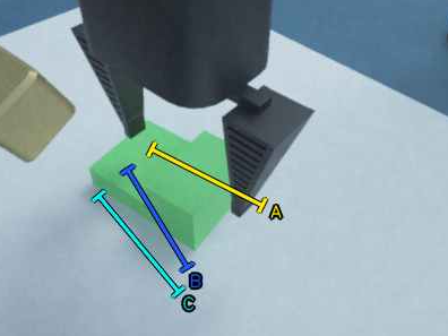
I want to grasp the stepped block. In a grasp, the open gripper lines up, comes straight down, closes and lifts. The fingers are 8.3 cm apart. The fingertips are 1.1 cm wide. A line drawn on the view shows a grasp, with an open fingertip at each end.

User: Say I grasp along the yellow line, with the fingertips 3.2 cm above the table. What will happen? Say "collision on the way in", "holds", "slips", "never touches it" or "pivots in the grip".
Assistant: holds
